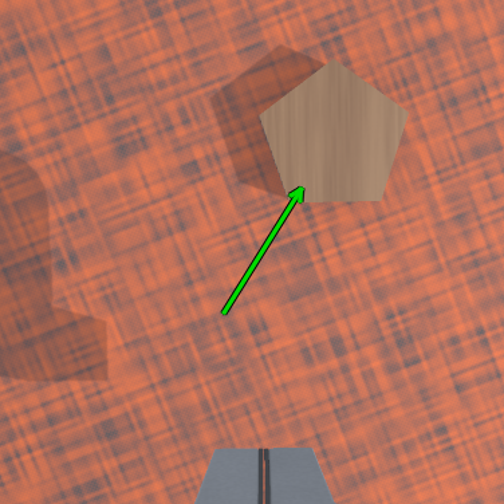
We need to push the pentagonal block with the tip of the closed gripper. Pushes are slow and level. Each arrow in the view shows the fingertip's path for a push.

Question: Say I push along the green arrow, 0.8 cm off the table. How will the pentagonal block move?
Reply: It slides along with almost no turn.
